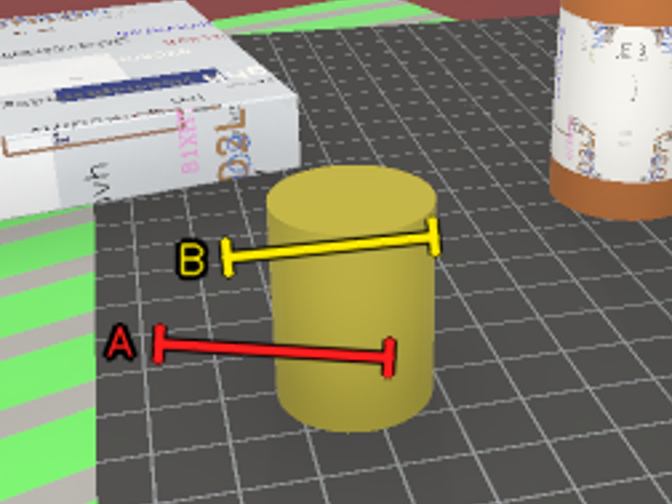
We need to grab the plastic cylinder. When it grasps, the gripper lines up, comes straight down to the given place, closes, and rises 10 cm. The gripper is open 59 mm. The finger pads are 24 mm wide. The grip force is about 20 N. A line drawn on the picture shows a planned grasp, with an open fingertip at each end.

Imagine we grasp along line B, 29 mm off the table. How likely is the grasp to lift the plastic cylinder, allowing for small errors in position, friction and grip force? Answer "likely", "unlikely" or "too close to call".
unlikely
